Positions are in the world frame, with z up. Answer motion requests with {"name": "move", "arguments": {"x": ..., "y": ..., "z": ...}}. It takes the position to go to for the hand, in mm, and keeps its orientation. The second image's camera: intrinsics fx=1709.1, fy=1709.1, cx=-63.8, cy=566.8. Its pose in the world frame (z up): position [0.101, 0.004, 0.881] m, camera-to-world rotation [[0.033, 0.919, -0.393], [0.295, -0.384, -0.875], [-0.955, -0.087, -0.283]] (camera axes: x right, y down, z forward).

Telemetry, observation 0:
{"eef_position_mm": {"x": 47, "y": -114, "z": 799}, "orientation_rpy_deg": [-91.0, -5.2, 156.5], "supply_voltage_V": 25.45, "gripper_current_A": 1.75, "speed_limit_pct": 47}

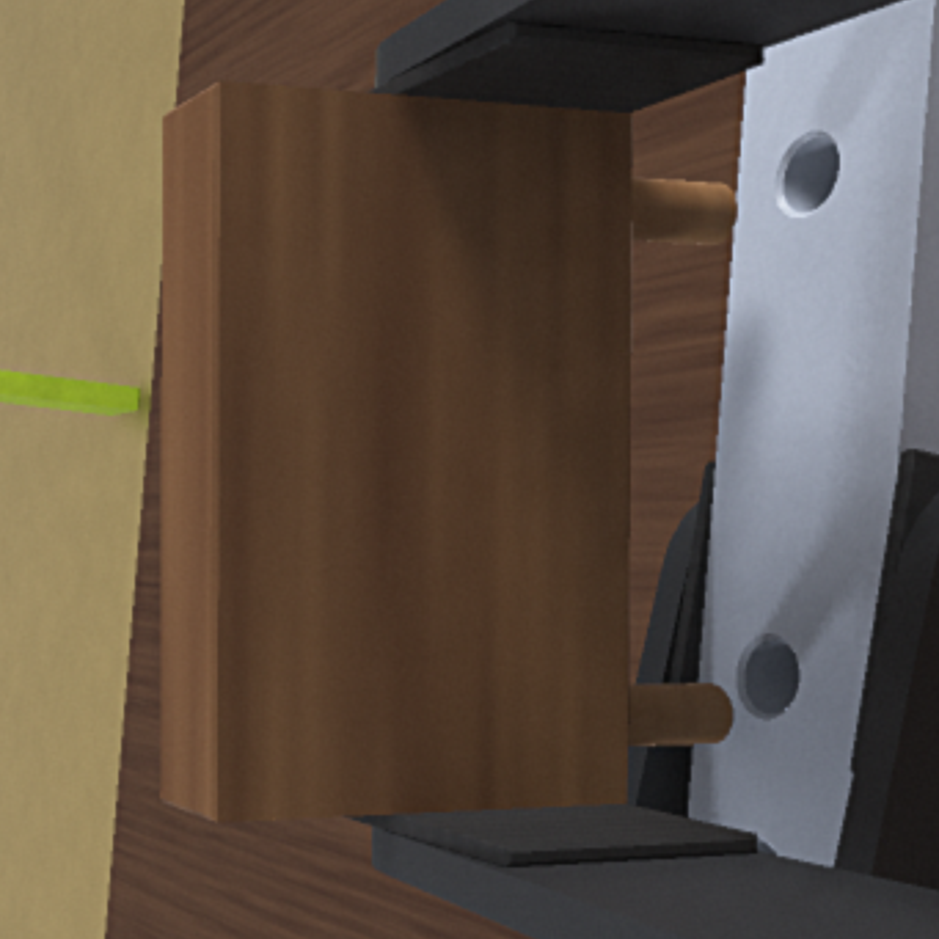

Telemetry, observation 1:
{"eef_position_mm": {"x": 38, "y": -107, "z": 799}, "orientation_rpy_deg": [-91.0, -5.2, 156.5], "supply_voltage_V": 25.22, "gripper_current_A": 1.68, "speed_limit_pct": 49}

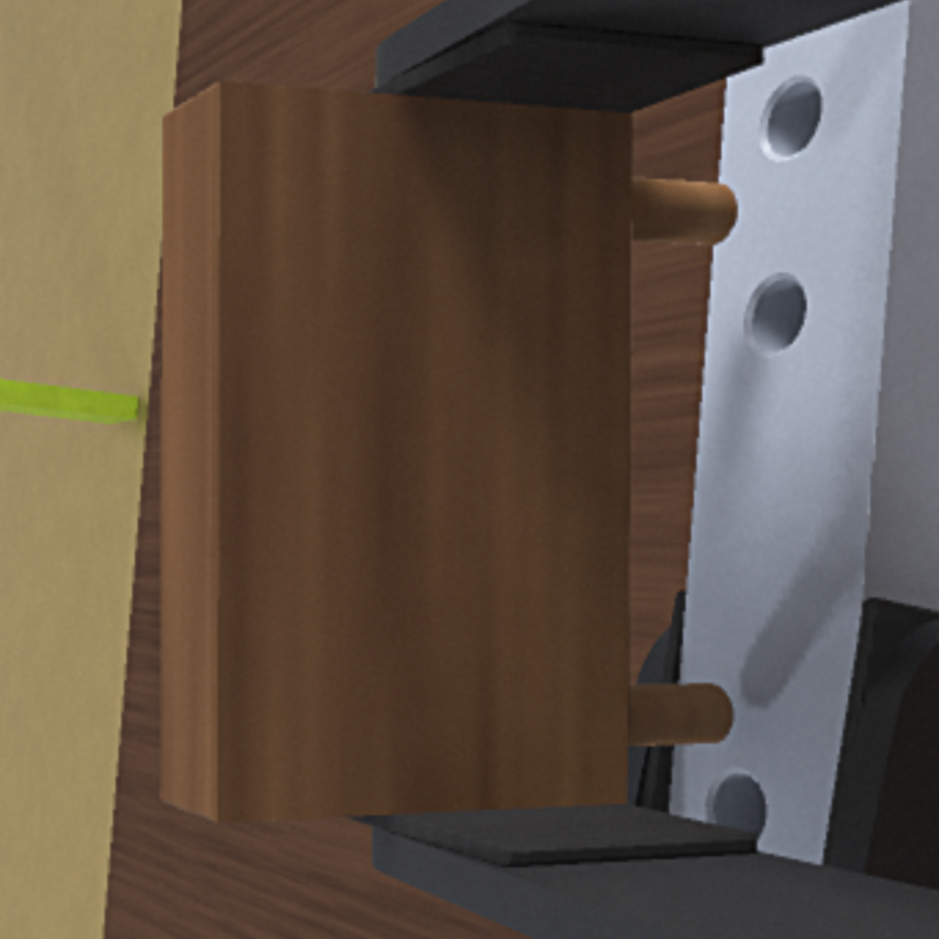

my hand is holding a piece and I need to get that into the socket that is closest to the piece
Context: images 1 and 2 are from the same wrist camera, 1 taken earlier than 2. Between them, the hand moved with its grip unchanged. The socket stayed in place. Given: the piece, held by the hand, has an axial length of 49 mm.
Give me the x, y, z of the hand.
{"x": 38, "y": -107, "z": 799}
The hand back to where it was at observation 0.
{"name": "move", "arguments": {"x": 47, "y": -114, "z": 799}}
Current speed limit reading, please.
49%
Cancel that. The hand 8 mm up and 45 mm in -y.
{"name": "move", "arguments": {"x": 38, "y": -152, "z": 807}}
